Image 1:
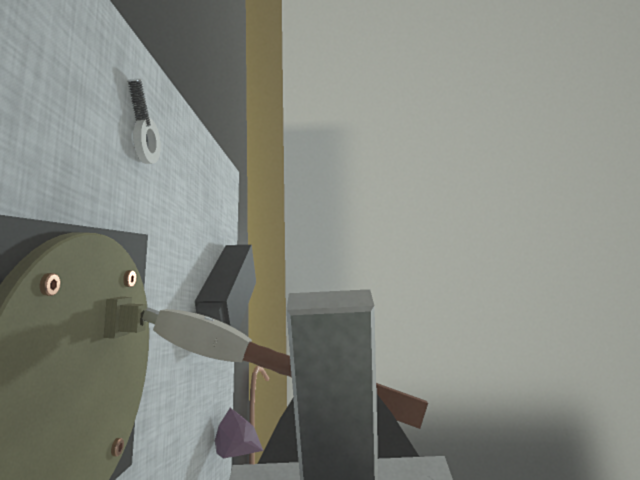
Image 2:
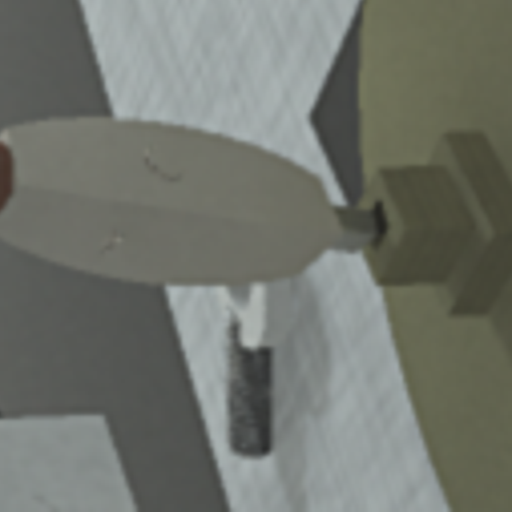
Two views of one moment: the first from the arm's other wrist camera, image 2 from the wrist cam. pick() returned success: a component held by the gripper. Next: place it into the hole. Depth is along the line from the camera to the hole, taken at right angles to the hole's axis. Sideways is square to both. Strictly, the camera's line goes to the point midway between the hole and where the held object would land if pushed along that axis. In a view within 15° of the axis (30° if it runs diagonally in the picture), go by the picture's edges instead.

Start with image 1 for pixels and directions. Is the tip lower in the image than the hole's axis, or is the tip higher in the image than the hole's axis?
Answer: Higher

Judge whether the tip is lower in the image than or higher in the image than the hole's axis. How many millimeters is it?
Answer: 1.5 mm higher
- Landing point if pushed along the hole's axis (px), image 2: [370, 233]
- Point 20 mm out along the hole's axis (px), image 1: [200, 322]
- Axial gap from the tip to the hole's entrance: 0.8 mm
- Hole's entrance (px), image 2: [376, 227]
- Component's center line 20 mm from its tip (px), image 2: [168, 204]
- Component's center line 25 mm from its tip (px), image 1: [213, 338]
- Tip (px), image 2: [362, 233]

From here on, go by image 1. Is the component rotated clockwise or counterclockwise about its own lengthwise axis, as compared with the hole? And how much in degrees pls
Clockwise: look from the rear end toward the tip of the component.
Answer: 2° clockwise
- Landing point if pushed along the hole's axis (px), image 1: [142, 313]
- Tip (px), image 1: [144, 314]
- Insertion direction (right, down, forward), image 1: [-1.00, -0.05, 0.08]

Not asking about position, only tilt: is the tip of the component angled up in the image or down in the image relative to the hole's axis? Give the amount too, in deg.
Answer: 15° up

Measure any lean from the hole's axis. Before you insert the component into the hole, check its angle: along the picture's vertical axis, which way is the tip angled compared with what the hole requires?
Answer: Up
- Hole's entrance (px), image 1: [142, 318]

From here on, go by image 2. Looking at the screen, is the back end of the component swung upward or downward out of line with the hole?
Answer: upward

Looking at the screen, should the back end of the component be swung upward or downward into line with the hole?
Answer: downward

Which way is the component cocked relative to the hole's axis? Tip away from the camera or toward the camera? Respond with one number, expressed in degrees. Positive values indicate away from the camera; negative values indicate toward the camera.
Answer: +13

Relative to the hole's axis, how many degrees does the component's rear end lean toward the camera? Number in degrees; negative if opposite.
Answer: +13
